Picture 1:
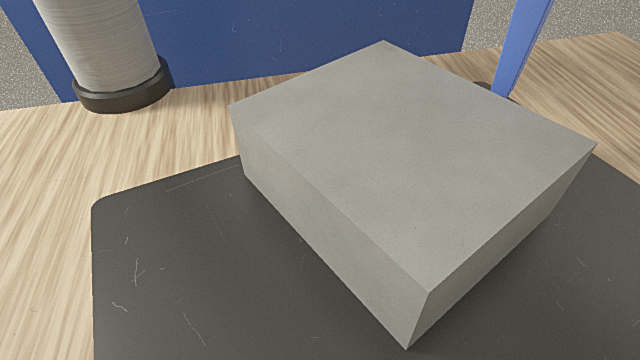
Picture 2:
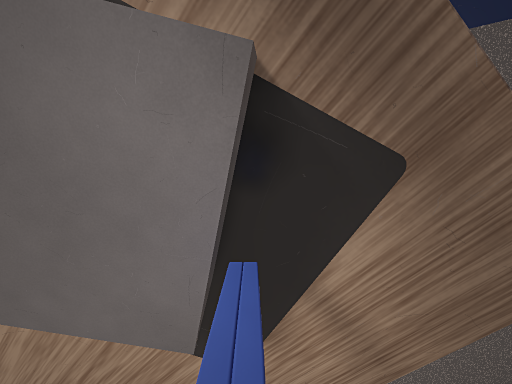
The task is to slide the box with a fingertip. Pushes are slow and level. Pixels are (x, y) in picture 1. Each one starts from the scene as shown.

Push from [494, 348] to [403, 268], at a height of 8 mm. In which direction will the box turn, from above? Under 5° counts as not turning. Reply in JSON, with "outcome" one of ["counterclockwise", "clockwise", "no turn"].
{"outcome": "clockwise"}

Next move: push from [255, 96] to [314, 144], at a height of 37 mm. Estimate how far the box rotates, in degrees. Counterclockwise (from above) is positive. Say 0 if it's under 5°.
12

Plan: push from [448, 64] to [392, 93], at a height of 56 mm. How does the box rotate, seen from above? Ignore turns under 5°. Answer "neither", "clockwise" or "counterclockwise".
counterclockwise

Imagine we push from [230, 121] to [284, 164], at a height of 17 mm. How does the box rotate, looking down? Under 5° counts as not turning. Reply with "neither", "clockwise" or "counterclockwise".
counterclockwise

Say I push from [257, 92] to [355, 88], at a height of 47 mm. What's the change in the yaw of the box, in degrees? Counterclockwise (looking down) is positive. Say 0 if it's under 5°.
-16

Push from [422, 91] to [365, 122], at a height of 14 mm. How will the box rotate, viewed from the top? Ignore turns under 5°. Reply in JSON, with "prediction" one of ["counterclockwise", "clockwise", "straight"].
{"prediction": "counterclockwise"}

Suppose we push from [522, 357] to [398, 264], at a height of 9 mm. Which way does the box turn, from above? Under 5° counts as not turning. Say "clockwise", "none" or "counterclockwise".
clockwise

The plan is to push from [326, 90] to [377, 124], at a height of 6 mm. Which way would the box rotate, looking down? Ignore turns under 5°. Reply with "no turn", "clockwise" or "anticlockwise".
clockwise
